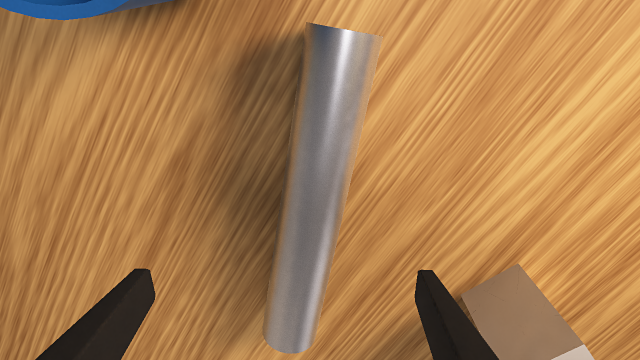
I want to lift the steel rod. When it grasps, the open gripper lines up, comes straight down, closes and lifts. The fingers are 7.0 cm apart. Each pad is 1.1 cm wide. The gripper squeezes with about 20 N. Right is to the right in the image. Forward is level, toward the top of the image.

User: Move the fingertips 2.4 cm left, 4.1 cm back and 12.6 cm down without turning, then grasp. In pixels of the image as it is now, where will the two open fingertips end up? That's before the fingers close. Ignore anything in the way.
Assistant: (212, 203) and (322, 203)

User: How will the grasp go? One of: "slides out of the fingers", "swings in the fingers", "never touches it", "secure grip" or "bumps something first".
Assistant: bumps something first
